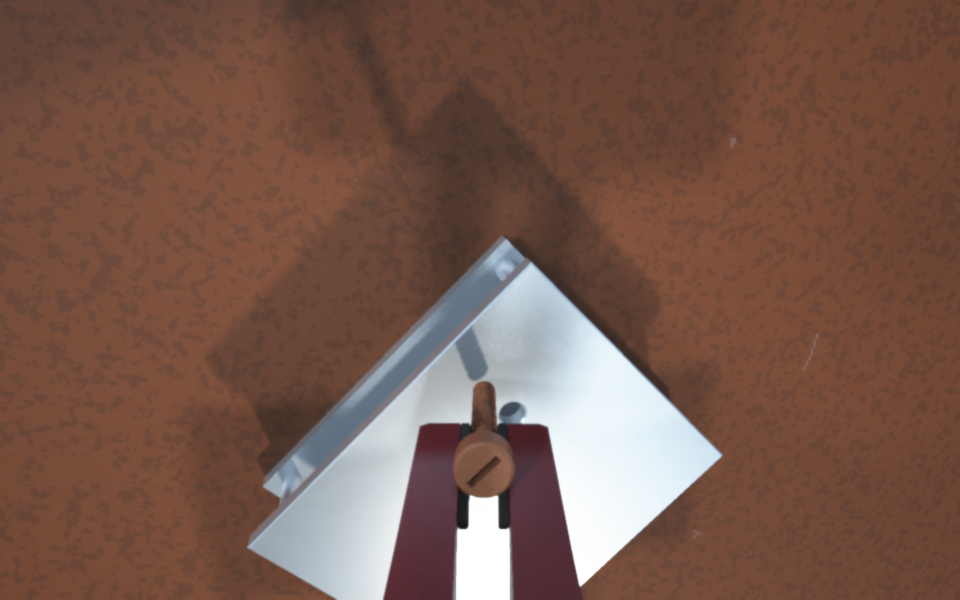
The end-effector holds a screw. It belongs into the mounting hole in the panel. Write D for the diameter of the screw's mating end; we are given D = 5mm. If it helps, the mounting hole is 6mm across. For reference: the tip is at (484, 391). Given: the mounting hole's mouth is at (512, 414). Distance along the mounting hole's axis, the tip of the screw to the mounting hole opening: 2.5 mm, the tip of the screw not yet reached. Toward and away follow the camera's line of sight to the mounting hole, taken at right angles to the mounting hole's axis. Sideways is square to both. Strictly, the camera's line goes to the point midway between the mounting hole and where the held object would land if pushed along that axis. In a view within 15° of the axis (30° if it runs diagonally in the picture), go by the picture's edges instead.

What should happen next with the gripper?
Swing the screw's tail end 7° to the right and 12° further from the camera, pivoting on its tip. Move the screw 4 mm to the right and 10 mm further from the camera. Then push it straight in.

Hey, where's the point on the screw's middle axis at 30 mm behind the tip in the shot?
(483, 450)

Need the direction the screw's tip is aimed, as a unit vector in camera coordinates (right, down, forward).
[0.01, -0.19, 0.98]

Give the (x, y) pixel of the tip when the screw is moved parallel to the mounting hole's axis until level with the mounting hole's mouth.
(482, 386)
